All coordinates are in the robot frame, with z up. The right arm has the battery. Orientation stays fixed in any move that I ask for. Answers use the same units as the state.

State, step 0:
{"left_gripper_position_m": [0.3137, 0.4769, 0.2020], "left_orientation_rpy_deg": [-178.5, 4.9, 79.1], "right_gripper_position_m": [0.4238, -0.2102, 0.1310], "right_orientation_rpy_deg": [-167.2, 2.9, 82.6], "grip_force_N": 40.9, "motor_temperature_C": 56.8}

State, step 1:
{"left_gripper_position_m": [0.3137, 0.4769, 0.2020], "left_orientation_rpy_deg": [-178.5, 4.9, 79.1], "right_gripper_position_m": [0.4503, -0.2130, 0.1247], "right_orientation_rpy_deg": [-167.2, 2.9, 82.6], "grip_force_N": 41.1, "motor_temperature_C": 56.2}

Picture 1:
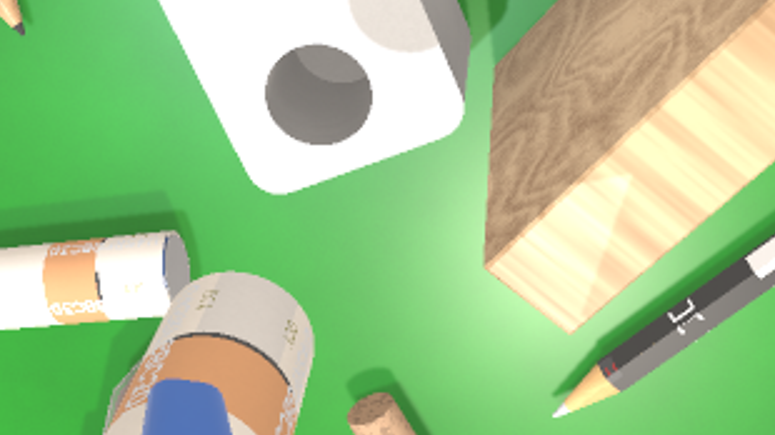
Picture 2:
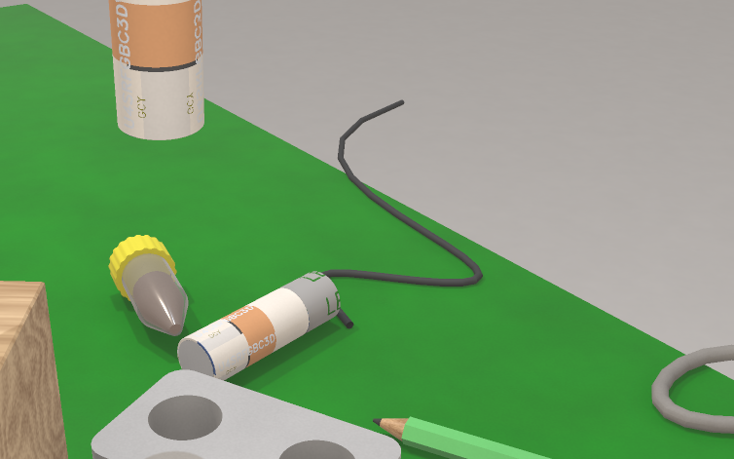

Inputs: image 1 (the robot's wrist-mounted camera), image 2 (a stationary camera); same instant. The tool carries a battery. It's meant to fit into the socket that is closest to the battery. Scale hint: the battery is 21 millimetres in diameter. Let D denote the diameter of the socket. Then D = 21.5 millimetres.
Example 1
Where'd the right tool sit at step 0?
[0.4238, -0.2102, 0.1310]
